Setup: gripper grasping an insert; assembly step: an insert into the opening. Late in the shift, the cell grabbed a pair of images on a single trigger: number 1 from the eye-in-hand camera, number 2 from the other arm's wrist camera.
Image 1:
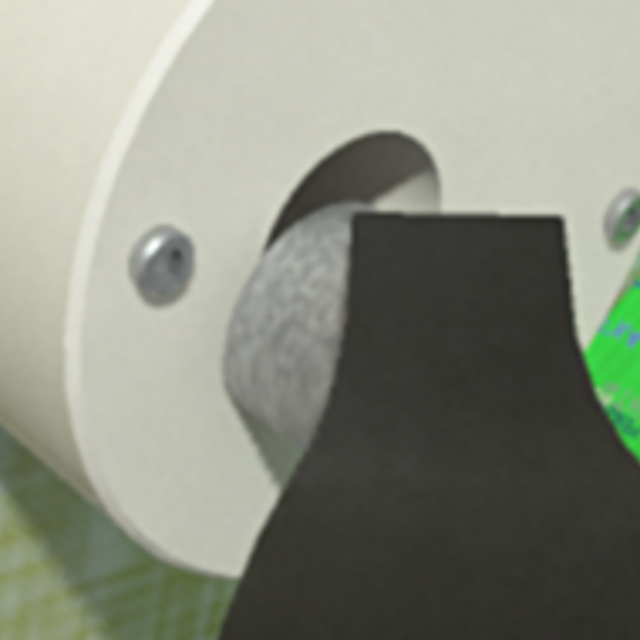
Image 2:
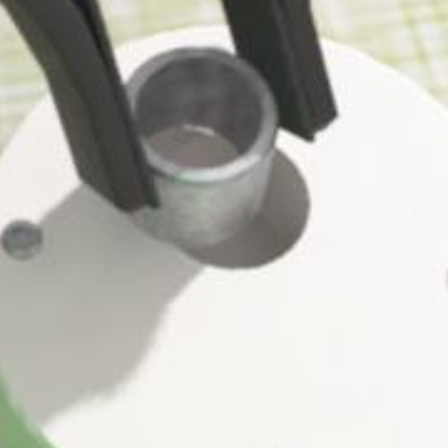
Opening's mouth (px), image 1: (352, 245)
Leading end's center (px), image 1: (316, 312)
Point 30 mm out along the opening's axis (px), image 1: (592, 396)
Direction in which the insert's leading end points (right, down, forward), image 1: [-0.69, -0.48, 0.54]
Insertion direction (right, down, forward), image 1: [-0.68, -0.49, 0.55]
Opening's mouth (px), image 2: (232, 199)
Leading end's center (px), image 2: (188, 178)
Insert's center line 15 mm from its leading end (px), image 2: (196, 129)
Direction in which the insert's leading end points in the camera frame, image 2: [-0.01, 0.50, 0.87]
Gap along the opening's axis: 1.0 mm
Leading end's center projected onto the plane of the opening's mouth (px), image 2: (188, 181)
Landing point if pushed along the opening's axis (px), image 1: (309, 308)
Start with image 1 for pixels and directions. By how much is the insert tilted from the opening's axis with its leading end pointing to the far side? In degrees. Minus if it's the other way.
-1
